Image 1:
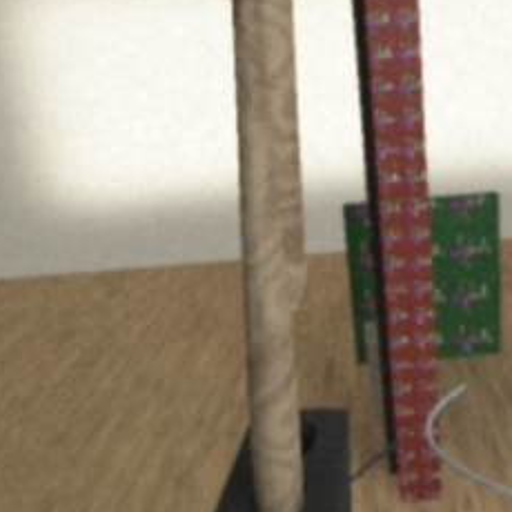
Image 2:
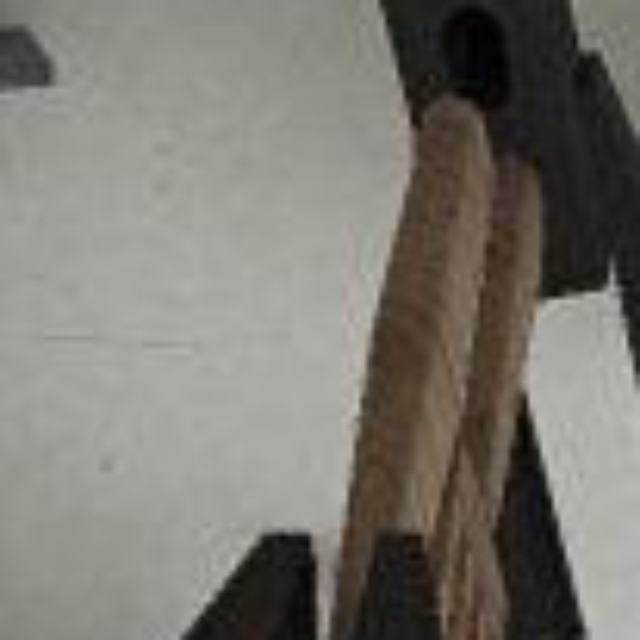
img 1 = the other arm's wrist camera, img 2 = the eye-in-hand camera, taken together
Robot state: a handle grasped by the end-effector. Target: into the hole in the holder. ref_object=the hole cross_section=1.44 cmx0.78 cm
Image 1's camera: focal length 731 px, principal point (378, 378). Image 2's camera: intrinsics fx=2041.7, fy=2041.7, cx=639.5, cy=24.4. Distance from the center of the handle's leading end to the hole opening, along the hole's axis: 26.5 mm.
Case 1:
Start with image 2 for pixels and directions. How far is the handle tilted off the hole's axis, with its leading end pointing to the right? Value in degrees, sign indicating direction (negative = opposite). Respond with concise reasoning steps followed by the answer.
Leading end at (461, 138)
50 mm back along its center line: (422, 344)
If it were straight, that would be at (422, 343)
The difference has a component of 0.0 px to the right
At about 11.04 px/mm, that's 0.0 / 11.04 = 0.0 mm
Its rear end leans asin(0.0 / 50) = 0° that way
Answer: 0
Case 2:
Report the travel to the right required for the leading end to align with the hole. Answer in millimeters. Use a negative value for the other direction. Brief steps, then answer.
Leading end at (461, 138), hole at (476, 60)
Gap along the axis ≈ 26.5 mm
Pushed straight in, it lands at (476, 60)
Its miss has a component of 0.2 px to the left
Scale that way ≈ 7.94 px/mm
Offset = 0.2 / 7.94 = 0.0 mm
Answer: 0.0
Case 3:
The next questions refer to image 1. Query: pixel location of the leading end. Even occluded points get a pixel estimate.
(287, 305)
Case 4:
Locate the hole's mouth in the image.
(295, 437)
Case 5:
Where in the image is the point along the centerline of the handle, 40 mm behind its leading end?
(272, 60)
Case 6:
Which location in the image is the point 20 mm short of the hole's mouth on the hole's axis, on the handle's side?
(289, 340)
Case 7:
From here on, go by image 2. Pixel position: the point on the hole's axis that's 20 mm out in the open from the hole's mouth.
(465, 118)
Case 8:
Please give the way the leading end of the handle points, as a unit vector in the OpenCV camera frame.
[-0.01, -0.32, 0.95]
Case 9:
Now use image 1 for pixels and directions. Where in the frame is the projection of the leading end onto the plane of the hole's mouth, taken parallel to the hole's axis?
(295, 437)
